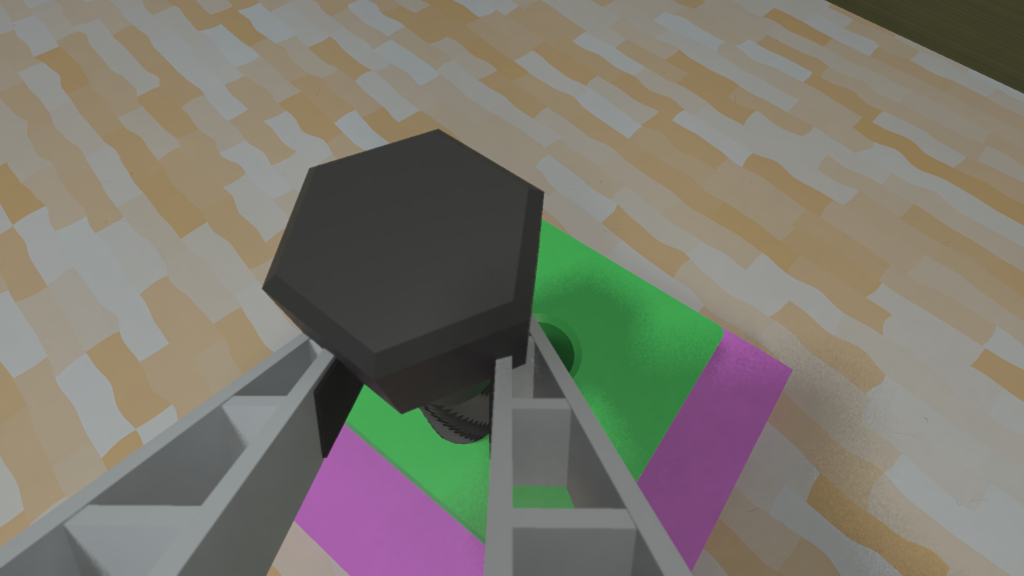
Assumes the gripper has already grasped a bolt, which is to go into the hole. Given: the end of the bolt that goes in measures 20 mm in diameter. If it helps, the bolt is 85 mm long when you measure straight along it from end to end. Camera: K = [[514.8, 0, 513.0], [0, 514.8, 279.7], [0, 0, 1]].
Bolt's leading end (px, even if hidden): (464, 407)
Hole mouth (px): (539, 351)
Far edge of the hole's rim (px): (538, 319)
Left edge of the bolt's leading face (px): (430, 407)
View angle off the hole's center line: 23°
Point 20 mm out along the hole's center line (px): (544, 321)
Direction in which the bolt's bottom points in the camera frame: [0.00, 0.47, 0.88]
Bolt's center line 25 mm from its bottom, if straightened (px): (456, 374)
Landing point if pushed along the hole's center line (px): (465, 412)
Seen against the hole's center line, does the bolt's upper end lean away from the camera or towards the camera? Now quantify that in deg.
3° towards
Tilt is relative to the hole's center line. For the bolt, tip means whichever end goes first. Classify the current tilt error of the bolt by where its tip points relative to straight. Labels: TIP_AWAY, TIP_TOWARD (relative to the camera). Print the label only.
TIP_AWAY
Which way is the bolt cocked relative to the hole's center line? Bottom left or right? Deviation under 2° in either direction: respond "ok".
ok
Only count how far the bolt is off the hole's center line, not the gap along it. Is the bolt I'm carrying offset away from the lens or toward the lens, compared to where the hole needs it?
It's offset toward the lens.
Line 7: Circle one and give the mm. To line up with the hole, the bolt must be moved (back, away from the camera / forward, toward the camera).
Back, away from the camera, 17.8 mm
